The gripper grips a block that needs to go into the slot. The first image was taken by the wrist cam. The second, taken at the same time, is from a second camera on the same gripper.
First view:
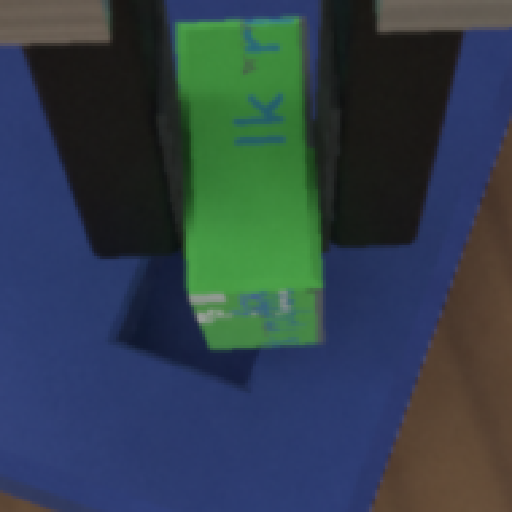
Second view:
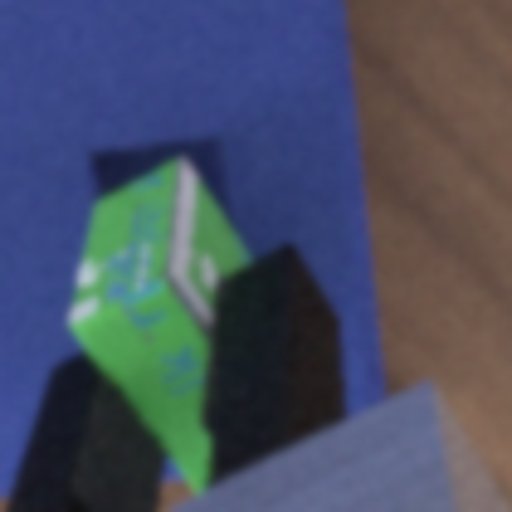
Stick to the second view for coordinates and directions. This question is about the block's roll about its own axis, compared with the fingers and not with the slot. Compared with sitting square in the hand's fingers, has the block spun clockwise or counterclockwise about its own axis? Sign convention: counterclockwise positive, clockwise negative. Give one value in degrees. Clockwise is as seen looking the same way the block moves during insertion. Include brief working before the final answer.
Across its leading end, its midline runs from (161, 277) to (232, 240)
Square in the fingers, that would run from (161, 277) to (232, 240)
So it's rolled about 0°
So: 0
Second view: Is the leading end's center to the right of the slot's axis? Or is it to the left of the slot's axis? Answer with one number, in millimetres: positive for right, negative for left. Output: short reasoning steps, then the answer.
Leading end at (196, 259), slot at (171, 258)
Gap along the axis ≈ 3.5 mm
Pushed straight in, it lands at (199, 246)
Its miss has a component of 24.7 px right
Scale that way ≈ 10.32 px/mm
Offset = 24.7 / 10.32 = 2.4 mm
So: 2.4
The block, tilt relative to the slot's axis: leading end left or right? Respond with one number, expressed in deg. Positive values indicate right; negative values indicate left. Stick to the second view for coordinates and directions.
-3
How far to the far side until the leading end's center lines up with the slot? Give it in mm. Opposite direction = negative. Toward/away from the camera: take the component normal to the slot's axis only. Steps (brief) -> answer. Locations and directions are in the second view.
The second view: leading end at (196, 259), slot at (171, 258)
The first view: leading end at (261, 231), slot at (227, 246)
Let g be the gap along the axis, d the offset away from the second view's camera, and s the offset to the right in the second view
s ≈ 2.4 mm
In the second view it looks -0.5 mm out along the axis: 0.37 g + 0.93 d - 0.02 s = -0.5
In the first view it looks 1.0 mm out along the axis: 0.37 g - 0.68 d - 0.64 s = 1.0
Solving: g = 3.4 mm, d = -1.9 mm
So: 1.9
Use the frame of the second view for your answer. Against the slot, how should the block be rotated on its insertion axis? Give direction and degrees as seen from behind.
Clockwise 23°
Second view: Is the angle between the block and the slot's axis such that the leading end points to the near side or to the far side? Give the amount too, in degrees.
Near side, 8°
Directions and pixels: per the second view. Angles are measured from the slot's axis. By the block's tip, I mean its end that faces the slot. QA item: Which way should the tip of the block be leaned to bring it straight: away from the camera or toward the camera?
The tip should be leaned 8° away from the camera.
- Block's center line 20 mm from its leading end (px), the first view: (250, 162)
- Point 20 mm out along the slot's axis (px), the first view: (221, 146)
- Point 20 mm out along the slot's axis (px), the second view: (151, 342)
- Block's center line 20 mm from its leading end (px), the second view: (187, 376)
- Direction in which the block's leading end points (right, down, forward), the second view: [-0.02, -0.47, 0.88]
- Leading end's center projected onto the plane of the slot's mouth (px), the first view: (261, 247)
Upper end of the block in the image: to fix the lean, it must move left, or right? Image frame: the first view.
right
